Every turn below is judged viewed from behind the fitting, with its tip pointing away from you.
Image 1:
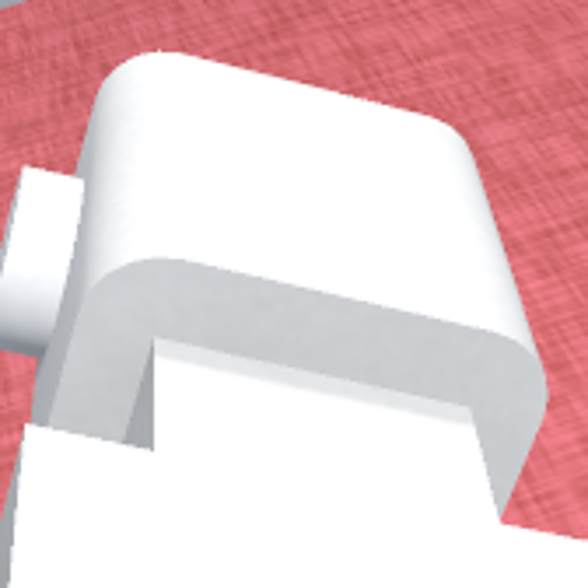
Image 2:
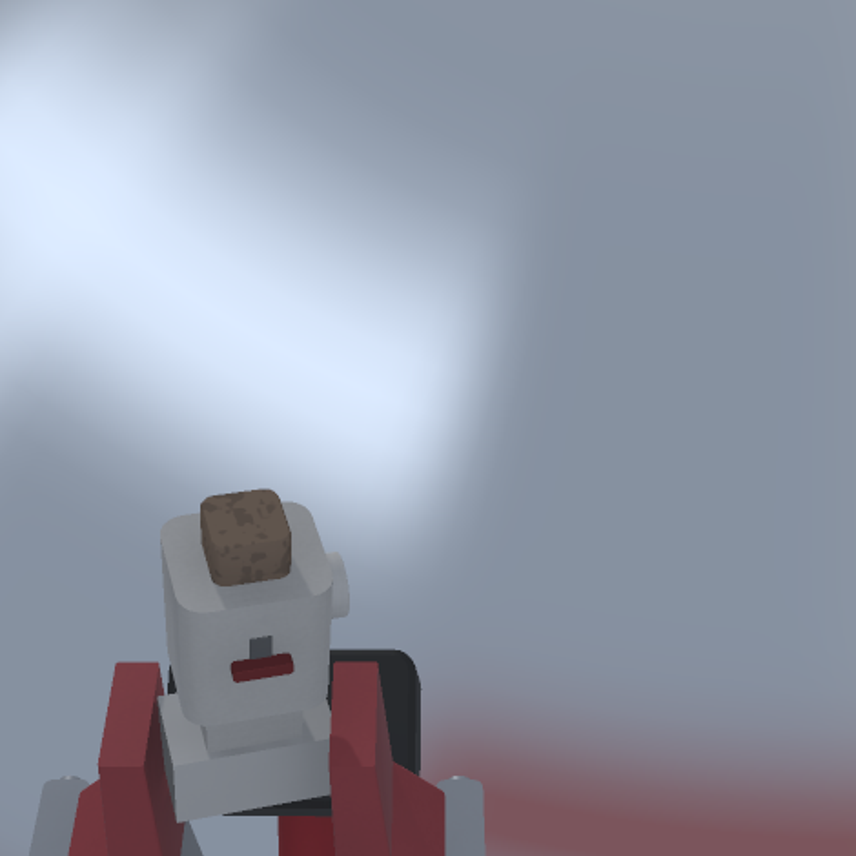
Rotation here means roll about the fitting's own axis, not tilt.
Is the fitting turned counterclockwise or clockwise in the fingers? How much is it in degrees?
Clockwise, 16°
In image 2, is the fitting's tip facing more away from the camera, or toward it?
Toward
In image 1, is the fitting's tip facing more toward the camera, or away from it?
Away
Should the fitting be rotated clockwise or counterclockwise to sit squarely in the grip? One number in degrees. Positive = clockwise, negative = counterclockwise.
-16
